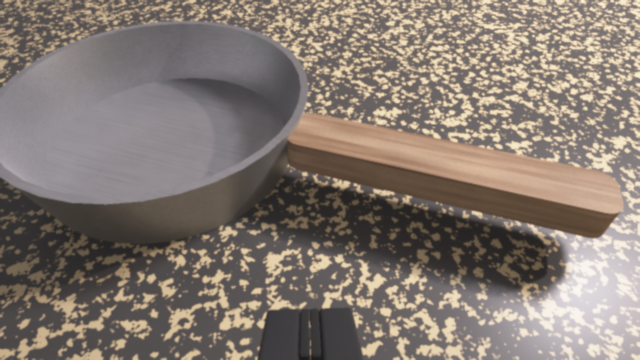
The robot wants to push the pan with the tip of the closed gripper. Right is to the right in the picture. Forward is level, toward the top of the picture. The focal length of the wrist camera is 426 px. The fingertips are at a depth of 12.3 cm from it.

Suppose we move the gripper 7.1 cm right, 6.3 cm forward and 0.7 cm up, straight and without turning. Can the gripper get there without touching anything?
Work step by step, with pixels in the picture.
Path of the gripper's tip: (310, 346) to (498, 177)
Height above the table: 1.9 cm to 2.6 cm
After 7.4 cm, a finger hits the pan at (499, 189).
Answer: No.
